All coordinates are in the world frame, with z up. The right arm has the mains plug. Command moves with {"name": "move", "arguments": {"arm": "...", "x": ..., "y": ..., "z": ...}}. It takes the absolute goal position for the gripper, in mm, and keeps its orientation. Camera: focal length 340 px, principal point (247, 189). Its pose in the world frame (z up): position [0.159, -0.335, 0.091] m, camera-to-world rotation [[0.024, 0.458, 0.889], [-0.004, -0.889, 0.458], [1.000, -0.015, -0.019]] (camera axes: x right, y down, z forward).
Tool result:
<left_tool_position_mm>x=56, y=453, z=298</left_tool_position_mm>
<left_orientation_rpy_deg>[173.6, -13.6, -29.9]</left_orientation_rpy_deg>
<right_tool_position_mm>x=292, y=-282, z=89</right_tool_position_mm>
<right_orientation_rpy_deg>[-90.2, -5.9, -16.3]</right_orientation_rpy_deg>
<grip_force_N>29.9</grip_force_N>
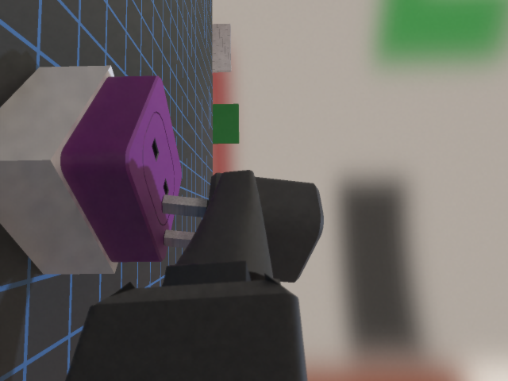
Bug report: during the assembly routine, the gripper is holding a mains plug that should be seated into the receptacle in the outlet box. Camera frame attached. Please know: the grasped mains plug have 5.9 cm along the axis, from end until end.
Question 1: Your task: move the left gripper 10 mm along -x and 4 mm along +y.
{"name": "move", "arguments": {"arm": "left", "x": 46, "y": 457, "z": 298}}
